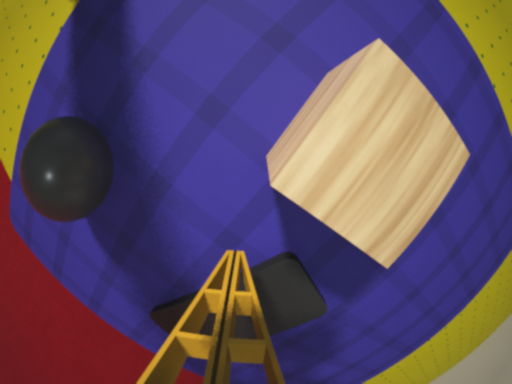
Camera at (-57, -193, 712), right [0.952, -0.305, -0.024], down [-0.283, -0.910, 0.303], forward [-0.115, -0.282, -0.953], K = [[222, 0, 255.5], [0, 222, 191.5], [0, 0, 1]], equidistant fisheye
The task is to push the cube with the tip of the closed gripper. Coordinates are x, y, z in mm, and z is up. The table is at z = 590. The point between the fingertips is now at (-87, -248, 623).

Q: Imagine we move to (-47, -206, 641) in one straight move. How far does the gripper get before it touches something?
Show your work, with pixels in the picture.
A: Path of the gripper's tip: (235, 257) to (301, 153)
Height above the table: 33 mm to 51 mm
After 40 mm, a finger hits the cube at (299, 204).
Answer: About 40 mm
